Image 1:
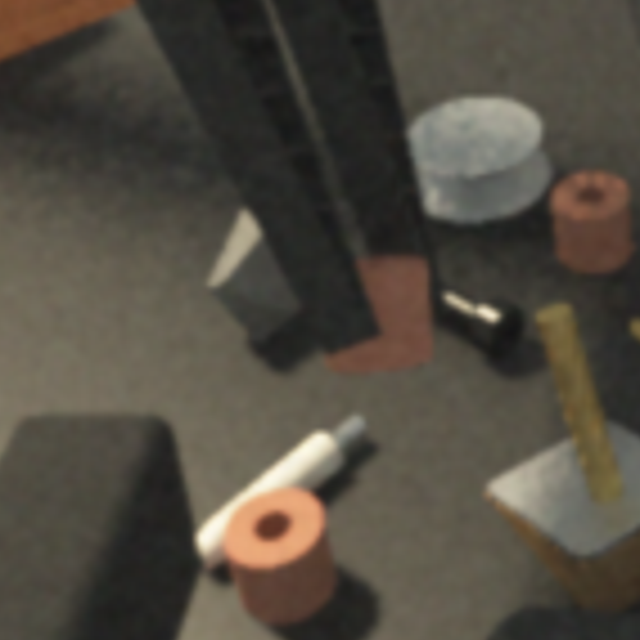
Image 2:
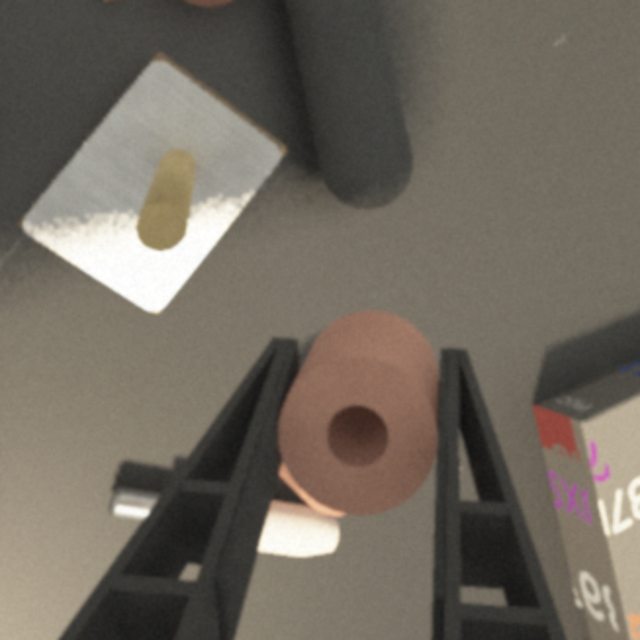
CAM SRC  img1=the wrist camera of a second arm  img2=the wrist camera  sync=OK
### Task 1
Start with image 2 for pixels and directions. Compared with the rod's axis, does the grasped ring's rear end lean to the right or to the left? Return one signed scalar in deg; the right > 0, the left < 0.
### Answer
-16.5
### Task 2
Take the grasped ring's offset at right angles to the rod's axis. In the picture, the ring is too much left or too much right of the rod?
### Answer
Too much right
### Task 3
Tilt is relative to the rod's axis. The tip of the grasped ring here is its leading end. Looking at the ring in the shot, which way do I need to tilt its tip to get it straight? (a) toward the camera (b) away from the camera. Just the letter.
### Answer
a
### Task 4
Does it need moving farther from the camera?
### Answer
No.
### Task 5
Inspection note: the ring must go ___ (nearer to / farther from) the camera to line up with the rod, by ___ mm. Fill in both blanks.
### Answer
Nearer to, 28.6 mm
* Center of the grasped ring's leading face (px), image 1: (379, 361)
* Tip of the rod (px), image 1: (553, 312)
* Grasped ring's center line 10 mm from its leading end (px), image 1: (375, 312)
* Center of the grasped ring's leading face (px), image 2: (372, 376)
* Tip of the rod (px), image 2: (161, 227)
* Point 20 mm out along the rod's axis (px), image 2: (150, 272)
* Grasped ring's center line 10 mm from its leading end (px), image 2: (365, 403)
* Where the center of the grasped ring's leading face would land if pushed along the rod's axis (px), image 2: (361, 351)
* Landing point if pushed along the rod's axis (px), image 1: (391, 398)
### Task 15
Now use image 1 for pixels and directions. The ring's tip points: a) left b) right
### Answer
a
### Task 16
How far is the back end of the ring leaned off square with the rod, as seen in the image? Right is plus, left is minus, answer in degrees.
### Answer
13.6°
